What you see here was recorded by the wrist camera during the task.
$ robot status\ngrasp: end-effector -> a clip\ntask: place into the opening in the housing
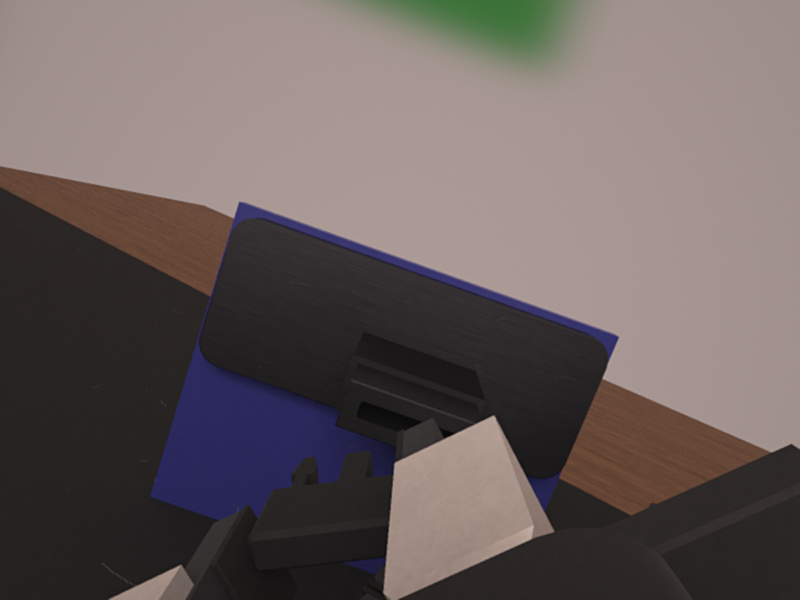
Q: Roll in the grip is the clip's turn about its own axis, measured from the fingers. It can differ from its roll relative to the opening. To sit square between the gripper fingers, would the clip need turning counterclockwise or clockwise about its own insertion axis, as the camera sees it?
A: Counterclockwise

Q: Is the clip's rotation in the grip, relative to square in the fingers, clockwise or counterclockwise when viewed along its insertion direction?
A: Clockwise

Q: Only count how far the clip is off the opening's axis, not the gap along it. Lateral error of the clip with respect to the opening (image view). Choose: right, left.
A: Left

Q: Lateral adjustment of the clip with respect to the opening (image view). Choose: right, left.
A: Right

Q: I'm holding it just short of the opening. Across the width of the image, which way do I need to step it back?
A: To the right.

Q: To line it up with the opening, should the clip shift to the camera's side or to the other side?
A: the other side

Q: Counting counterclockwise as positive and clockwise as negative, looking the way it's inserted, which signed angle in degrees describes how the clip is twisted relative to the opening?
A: 28°
